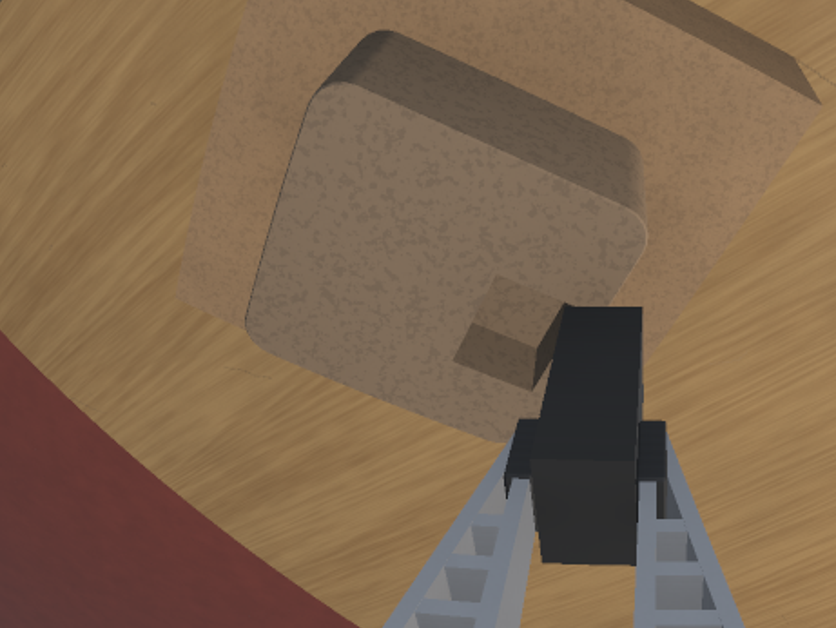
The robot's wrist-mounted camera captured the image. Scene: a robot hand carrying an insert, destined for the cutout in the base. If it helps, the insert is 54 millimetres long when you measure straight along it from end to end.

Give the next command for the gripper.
Swing the insert's back end 4° right and 9° farther from the camera, pivoting on its leading end. Roll it 29° clockwise, as seen from its back end. Move the insert 20.9 mm left. Then slide it straight in.
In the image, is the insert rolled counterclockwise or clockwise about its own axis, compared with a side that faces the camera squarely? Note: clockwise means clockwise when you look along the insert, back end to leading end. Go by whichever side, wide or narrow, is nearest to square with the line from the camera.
counterclockwise
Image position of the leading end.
x=605, y=354
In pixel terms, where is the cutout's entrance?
x=514, y=336
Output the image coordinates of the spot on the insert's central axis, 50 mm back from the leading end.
x=587, y=499
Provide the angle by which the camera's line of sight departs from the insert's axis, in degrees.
31°
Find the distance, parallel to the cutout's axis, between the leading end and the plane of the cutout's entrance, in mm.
2.5 mm
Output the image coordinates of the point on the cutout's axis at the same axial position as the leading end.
x=513, y=343
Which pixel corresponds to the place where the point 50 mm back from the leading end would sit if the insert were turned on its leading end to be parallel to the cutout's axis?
x=604, y=528
